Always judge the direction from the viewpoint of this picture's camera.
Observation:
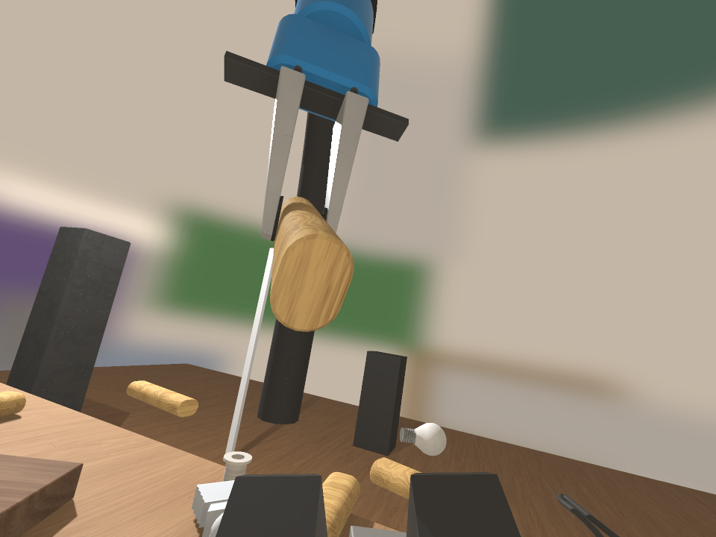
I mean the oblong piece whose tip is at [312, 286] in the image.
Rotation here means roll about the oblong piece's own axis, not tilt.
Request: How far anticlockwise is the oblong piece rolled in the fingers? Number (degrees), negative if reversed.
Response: -5
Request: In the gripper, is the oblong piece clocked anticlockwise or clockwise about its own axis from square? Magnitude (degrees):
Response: 5° clockwise
